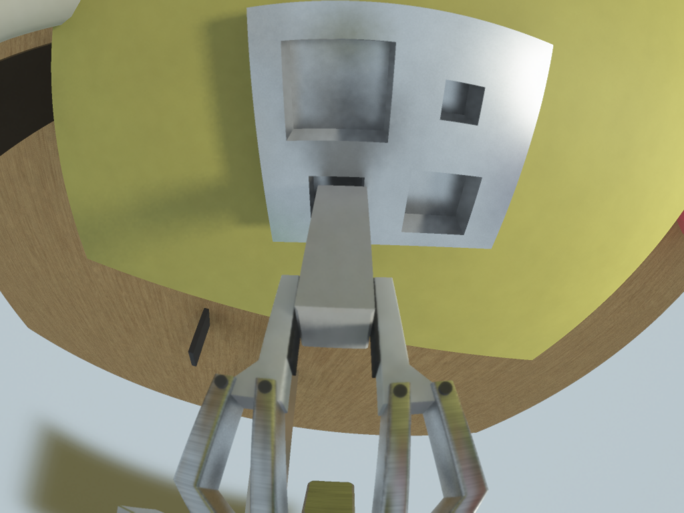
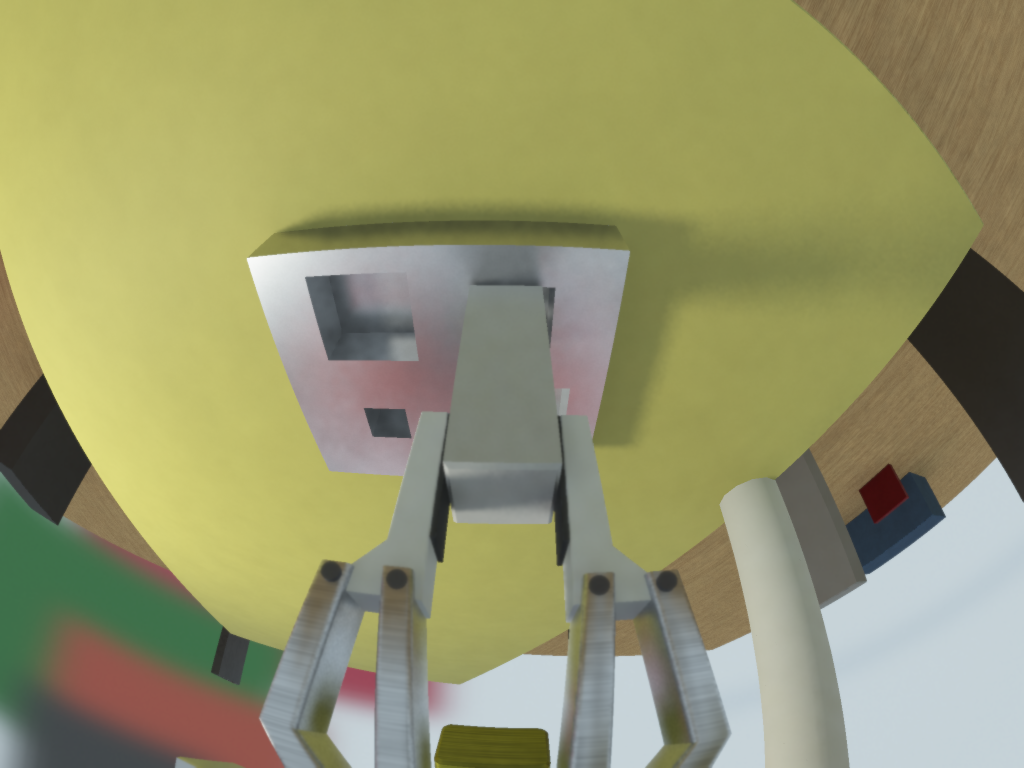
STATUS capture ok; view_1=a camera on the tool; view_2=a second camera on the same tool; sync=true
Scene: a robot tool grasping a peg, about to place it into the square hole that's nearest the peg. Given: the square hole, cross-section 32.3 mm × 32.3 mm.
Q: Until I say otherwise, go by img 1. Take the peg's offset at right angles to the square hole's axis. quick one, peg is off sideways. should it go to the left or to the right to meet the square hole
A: to the left

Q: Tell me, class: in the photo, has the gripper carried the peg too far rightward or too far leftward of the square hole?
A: It has carried it too far rightward.

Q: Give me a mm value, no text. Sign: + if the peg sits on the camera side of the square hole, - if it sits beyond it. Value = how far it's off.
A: -3.0

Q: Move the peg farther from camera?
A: No
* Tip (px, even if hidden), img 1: [342, 205]
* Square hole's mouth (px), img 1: [336, 200]
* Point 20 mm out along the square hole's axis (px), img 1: [334, 219]
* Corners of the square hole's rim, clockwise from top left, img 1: [308, 176], [364, 177], [361, 222], [310, 221]
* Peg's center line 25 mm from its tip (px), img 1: [340, 230]
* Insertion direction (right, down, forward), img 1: [0.02, -0.68, 0.74]
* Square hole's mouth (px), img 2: [514, 320]
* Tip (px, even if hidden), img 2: [505, 314]
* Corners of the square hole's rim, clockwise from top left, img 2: [474, 285], [555, 287], [549, 351], [476, 350]
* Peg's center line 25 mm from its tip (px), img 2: [504, 350]
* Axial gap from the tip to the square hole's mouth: 0.3 mm
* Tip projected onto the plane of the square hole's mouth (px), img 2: [505, 313]
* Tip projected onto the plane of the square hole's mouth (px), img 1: [342, 204]
